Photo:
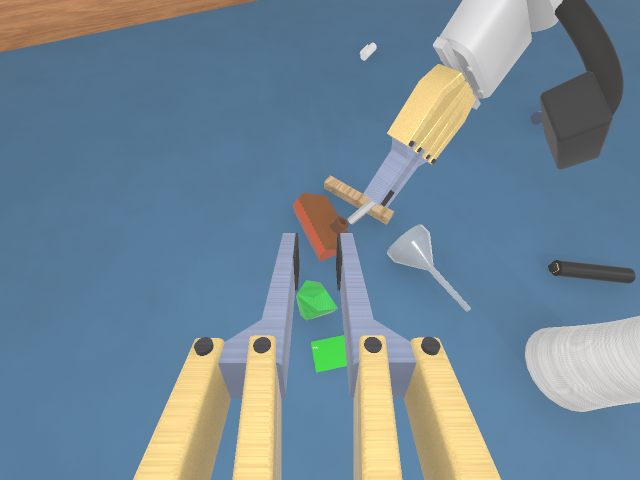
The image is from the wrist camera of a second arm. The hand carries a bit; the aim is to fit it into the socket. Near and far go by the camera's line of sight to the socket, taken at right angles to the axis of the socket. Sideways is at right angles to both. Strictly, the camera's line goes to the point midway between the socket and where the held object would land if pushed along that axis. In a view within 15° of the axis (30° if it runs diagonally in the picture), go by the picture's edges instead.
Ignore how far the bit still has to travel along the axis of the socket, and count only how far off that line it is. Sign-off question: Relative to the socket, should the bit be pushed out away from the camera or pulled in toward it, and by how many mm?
In toward the camera, 7.8 mm
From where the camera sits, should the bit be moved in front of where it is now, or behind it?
in front
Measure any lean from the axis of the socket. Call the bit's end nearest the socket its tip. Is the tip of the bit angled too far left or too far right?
Too far left
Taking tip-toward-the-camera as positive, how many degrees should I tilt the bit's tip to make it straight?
-9.9 degrees
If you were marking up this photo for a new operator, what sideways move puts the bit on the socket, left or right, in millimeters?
Left, 5.0 mm
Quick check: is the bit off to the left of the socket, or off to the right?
It's off to the right.
